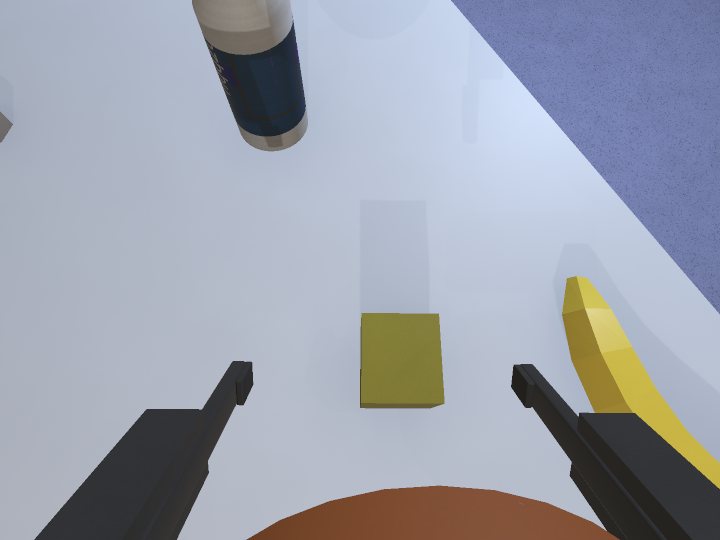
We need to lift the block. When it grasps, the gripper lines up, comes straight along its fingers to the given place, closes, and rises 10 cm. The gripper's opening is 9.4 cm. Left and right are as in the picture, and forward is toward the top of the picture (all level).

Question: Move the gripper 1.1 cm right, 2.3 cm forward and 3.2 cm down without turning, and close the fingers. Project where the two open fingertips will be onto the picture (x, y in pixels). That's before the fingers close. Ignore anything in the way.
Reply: (298, 330) and (505, 333)

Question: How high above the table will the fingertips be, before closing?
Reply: 4.3 cm

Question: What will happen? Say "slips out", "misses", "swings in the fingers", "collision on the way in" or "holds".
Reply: misses
